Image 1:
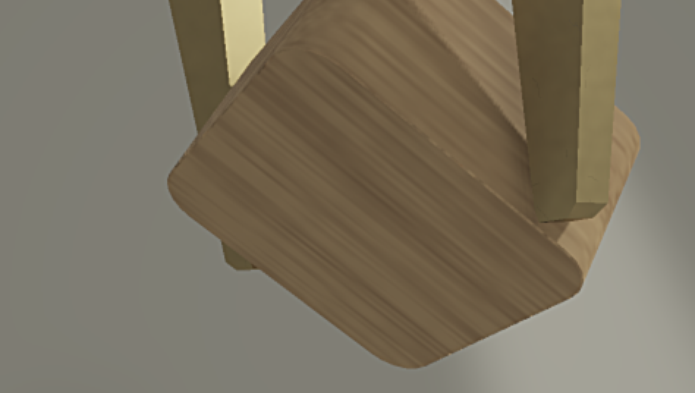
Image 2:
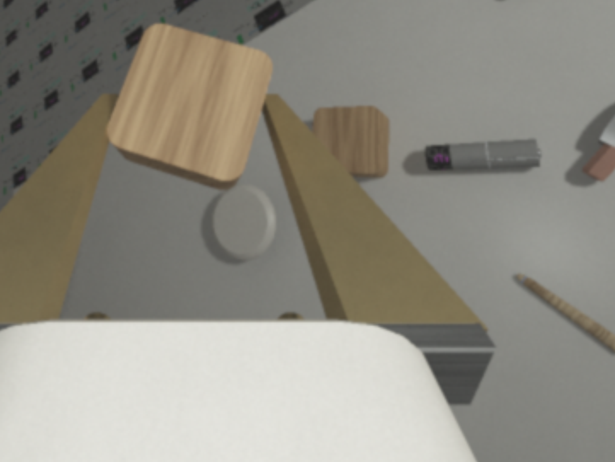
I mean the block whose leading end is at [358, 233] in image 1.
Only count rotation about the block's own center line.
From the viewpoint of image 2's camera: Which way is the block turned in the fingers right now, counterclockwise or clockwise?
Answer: Clockwise
